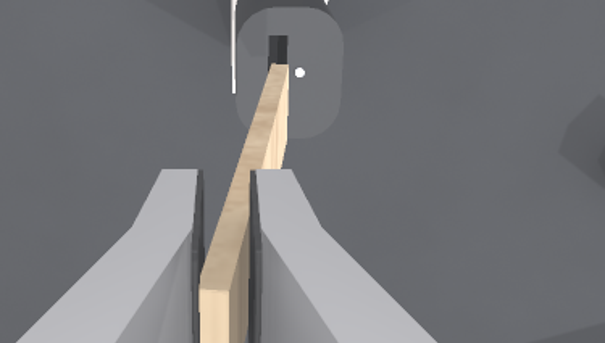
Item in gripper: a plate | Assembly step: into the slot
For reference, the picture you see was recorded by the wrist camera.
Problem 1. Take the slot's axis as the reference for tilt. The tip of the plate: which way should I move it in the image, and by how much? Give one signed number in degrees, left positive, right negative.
8°

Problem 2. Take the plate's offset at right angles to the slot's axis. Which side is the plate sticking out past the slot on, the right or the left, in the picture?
left
